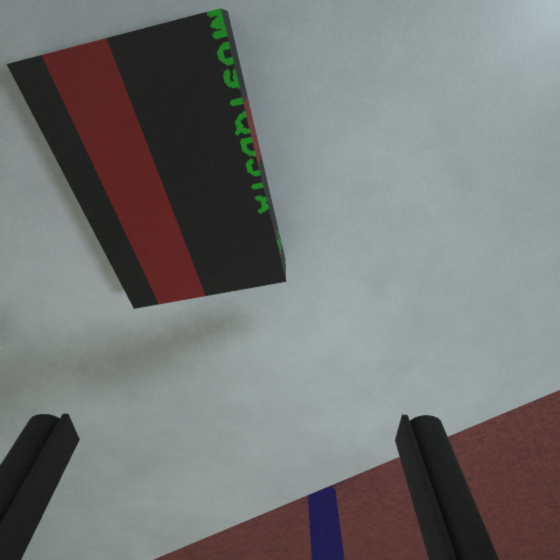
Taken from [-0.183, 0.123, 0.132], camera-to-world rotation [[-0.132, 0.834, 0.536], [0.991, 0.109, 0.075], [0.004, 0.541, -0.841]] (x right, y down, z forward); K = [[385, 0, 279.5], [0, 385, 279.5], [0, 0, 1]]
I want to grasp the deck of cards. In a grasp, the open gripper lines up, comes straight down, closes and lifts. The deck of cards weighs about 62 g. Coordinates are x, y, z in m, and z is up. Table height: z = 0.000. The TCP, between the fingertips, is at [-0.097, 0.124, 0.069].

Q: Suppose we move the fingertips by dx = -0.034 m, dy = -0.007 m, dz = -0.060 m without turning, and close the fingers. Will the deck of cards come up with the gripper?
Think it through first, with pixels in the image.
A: Open fingertips: [116, 207] and [360, 209]
Their height above the table: 0.008 m
Way in: a finger hits the deck of cards at [107, 230].
Answer: No
